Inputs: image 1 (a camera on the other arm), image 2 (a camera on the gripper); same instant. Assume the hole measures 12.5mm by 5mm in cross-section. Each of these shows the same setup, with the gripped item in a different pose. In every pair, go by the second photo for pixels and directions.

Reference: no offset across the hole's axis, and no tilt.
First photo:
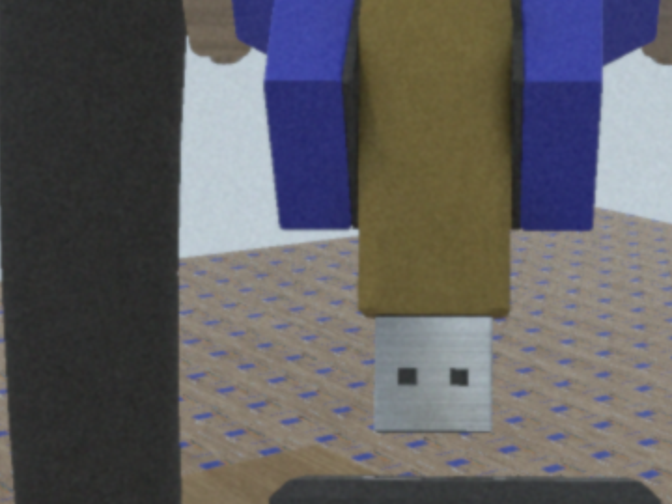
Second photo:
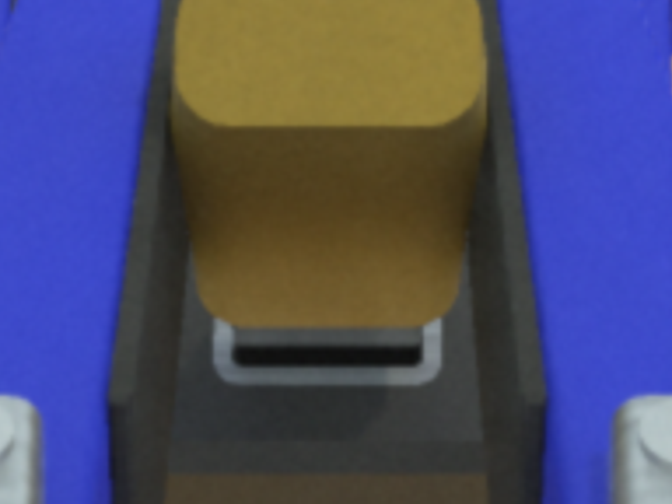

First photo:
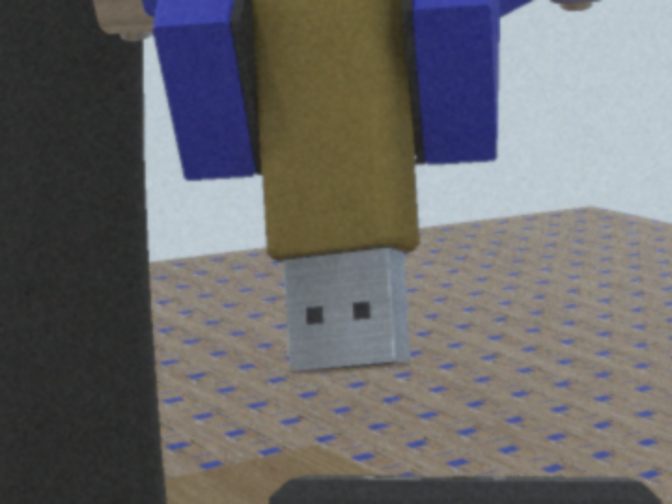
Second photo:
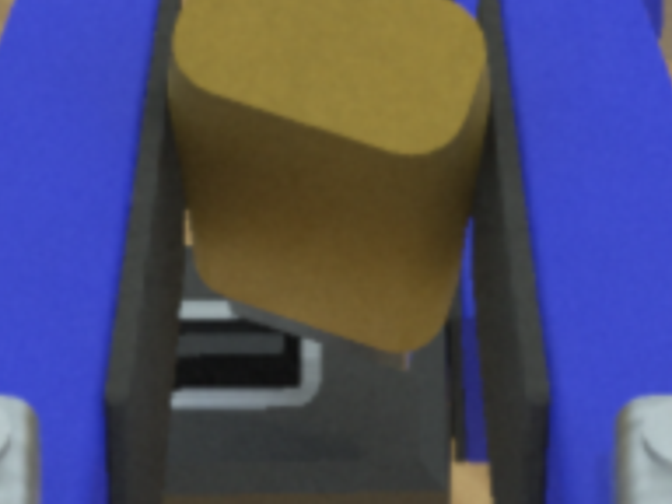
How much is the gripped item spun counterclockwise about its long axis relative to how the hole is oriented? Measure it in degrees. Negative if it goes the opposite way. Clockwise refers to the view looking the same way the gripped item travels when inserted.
-18.8
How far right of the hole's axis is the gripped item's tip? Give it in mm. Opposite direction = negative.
8.2
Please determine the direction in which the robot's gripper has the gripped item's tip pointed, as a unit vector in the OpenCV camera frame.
[-0.02, 0.45, 0.89]

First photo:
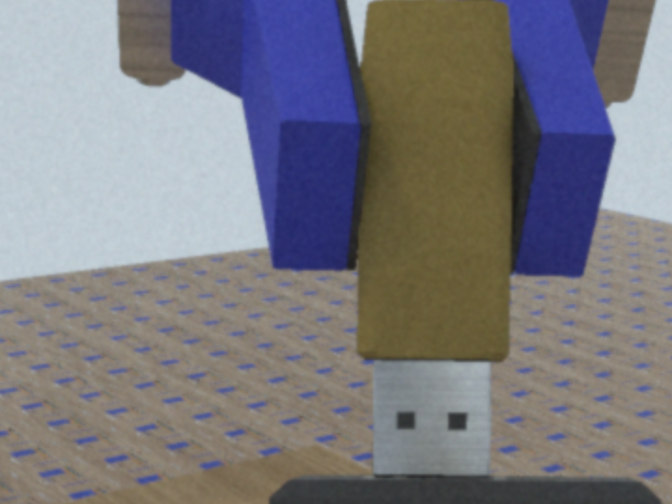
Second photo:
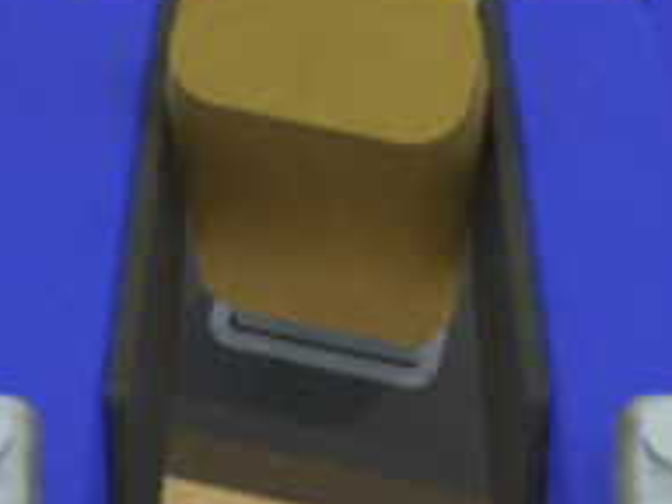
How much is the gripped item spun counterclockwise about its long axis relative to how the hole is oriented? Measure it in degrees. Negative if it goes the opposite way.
0.0
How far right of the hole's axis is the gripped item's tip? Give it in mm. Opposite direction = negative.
0.2
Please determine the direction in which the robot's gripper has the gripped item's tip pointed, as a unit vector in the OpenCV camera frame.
[-0.01, 0.45, 0.89]

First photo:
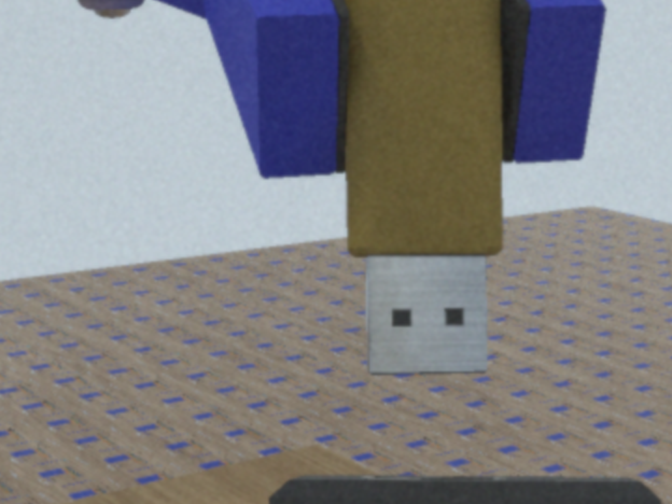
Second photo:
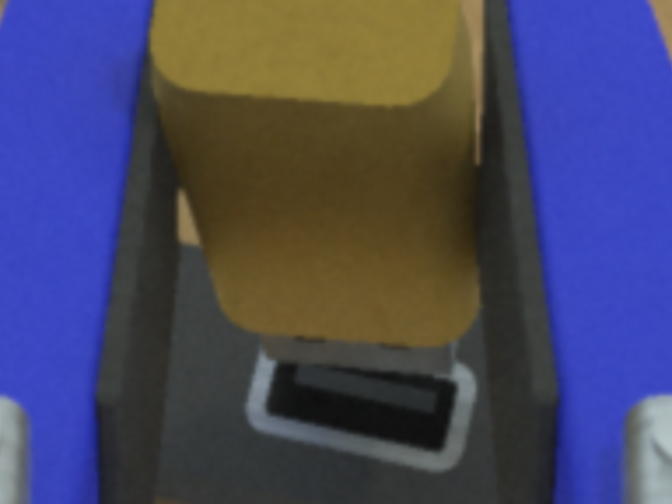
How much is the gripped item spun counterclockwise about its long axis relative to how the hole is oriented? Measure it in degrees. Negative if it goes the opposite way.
7.8
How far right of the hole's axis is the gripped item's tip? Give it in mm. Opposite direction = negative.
1.1
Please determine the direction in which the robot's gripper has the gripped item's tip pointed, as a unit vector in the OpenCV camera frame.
[0.05, 0.50, 0.86]

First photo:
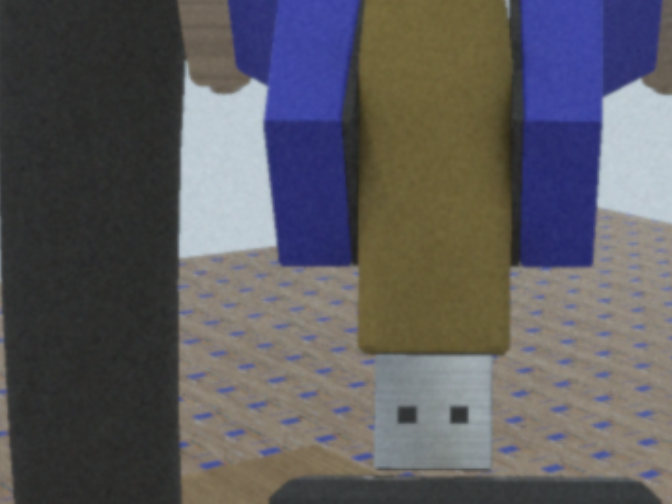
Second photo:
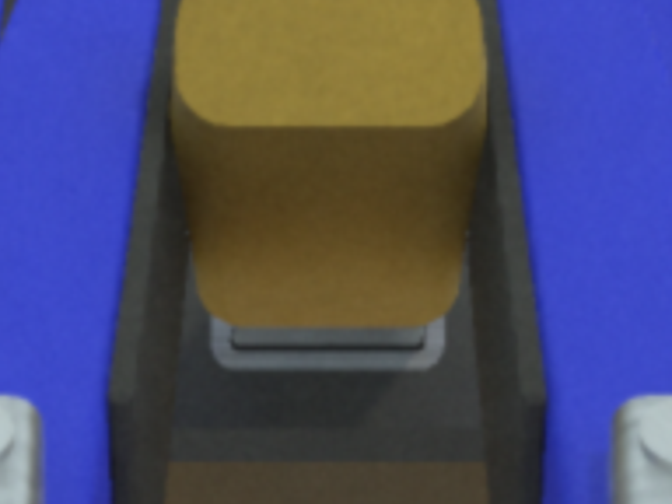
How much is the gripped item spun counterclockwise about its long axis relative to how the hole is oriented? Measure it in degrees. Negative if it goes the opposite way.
0.0
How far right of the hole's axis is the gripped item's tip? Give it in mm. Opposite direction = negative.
0.0
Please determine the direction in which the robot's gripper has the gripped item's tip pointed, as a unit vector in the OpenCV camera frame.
[-0.02, 0.45, 0.89]
